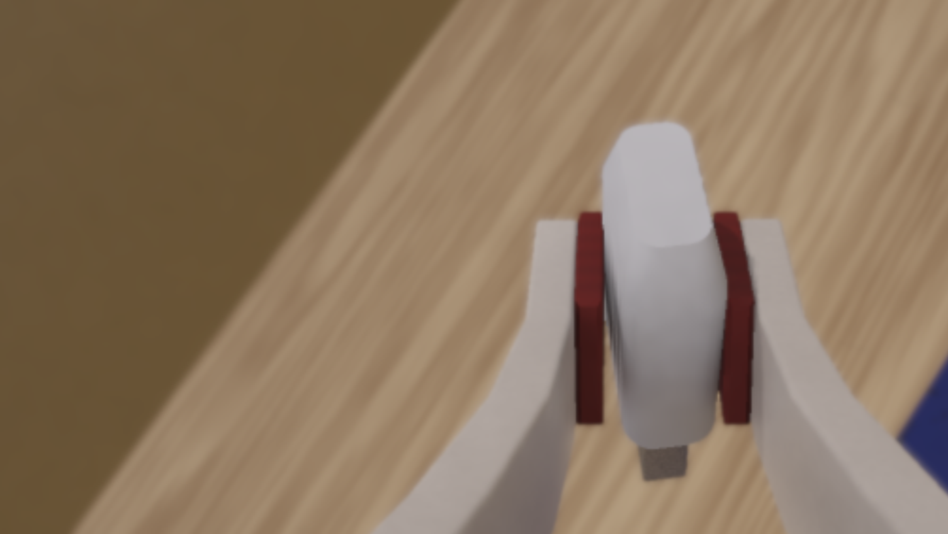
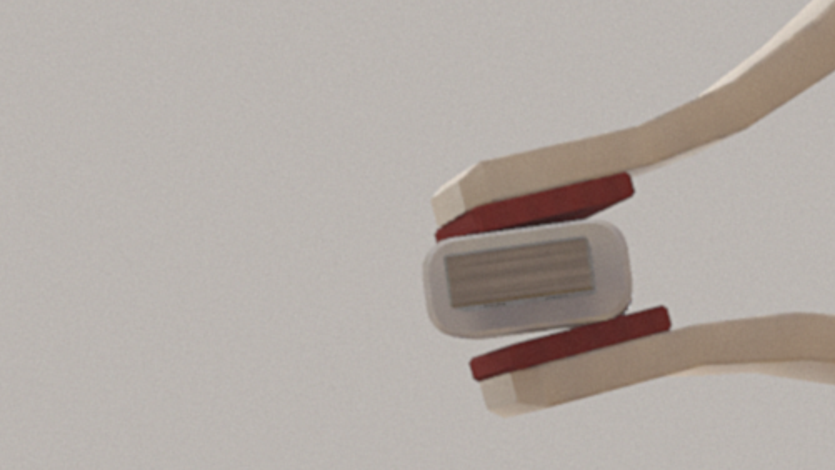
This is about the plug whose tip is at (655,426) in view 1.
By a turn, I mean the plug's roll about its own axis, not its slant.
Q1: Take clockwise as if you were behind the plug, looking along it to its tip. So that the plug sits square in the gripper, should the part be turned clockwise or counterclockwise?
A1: clockwise
